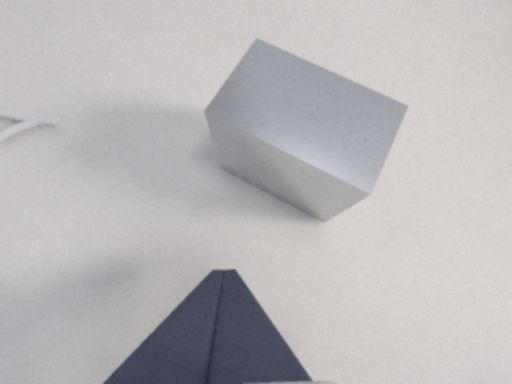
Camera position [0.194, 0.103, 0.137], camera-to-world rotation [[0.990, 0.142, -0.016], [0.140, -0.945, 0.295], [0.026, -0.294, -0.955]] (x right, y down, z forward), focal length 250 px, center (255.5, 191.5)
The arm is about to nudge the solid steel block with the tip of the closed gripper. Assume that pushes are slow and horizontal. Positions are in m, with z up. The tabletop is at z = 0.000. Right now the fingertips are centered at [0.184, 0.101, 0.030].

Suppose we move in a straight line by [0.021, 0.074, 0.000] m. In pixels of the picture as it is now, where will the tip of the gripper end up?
[293, 121]

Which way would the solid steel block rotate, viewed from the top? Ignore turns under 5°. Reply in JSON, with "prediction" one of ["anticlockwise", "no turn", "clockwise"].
{"prediction": "clockwise"}
